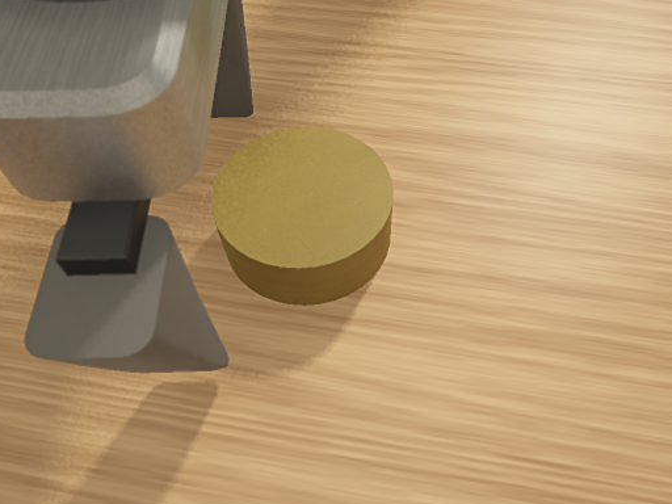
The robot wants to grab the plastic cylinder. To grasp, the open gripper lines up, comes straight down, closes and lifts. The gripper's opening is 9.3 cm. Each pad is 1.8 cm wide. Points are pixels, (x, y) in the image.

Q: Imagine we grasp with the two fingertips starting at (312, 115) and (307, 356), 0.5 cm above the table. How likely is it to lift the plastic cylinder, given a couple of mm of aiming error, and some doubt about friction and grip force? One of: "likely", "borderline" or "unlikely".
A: likely
